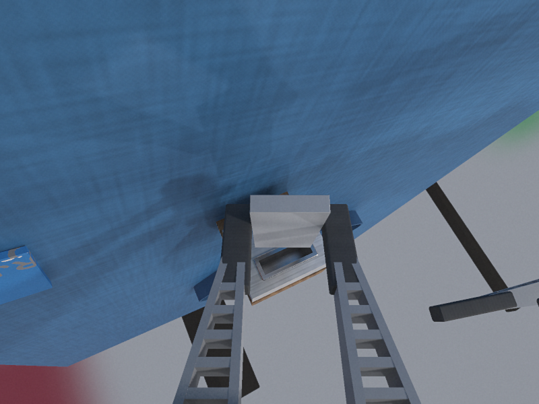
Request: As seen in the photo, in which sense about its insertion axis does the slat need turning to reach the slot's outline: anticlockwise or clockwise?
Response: anticlockwise

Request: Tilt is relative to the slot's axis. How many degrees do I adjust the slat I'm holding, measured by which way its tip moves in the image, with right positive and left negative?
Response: -2°

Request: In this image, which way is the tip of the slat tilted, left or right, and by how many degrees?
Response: Right, 2 degrees

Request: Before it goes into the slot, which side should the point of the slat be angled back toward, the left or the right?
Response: It should be angled back toward the left.

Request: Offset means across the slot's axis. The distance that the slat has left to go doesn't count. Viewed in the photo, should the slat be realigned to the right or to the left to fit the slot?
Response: Right

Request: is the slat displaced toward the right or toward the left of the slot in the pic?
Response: toward the left

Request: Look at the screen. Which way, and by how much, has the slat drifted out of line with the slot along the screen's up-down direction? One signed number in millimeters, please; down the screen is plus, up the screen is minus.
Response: -3.6 mm

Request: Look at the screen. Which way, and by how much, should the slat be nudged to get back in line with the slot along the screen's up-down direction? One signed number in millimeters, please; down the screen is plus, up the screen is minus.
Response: +3.6 mm

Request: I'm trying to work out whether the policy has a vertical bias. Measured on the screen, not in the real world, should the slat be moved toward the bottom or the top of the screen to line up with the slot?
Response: Bottom
